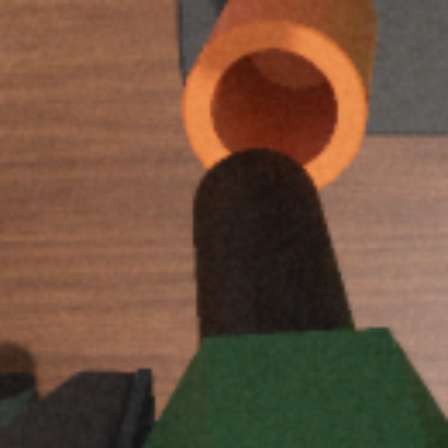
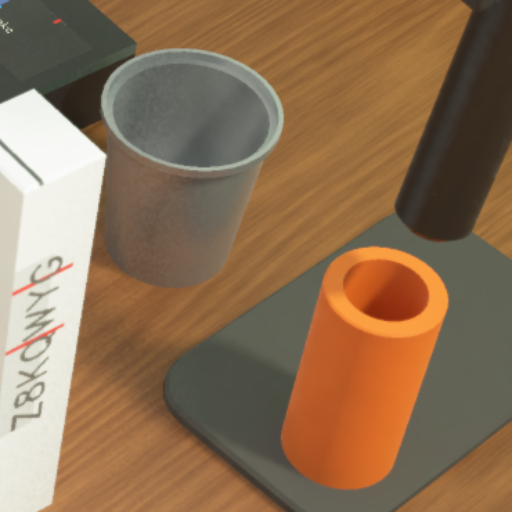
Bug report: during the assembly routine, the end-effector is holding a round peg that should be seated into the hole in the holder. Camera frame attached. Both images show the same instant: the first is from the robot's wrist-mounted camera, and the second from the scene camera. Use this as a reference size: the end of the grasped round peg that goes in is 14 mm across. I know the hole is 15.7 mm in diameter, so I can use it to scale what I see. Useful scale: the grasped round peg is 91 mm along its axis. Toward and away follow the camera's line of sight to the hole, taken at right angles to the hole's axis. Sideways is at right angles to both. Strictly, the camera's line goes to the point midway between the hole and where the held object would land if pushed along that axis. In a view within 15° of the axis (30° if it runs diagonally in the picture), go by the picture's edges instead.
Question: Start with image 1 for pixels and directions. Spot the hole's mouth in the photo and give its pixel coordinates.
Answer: (274,110)
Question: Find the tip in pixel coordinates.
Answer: (255,203)
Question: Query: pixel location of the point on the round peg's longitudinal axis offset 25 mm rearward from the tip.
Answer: (269,290)
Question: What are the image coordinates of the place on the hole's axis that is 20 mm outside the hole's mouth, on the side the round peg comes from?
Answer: (257,161)
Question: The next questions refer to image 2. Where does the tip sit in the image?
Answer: (430,223)
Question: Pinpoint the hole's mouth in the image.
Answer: (386,290)
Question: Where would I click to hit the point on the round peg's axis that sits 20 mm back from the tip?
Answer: (468,131)
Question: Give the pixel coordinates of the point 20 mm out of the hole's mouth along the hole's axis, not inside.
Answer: (410,211)
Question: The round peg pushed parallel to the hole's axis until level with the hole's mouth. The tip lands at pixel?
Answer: (404,305)
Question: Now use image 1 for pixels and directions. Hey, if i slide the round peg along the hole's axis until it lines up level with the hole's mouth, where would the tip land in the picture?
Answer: (272,146)
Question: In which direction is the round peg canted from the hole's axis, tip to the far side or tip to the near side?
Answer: far side
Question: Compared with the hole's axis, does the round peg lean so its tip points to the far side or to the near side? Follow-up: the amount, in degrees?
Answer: 3° to the far side
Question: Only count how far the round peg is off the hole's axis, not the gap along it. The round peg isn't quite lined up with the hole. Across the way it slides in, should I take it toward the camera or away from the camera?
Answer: toward
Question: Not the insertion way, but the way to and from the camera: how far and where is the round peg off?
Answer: 4 mm too far from the camera
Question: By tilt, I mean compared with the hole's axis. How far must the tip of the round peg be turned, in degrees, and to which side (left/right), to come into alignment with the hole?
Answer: 8 degrees, right
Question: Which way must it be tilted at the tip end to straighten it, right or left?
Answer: right
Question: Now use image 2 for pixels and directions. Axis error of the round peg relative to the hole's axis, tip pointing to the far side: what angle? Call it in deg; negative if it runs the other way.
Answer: -8
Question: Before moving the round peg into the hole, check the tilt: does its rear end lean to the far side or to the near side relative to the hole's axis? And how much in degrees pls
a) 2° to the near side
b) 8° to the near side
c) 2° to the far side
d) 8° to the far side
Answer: d
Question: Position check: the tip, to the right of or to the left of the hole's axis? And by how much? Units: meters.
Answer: 0.004 m right
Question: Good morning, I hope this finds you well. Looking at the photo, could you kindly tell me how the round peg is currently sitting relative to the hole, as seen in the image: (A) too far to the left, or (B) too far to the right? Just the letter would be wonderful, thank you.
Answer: B
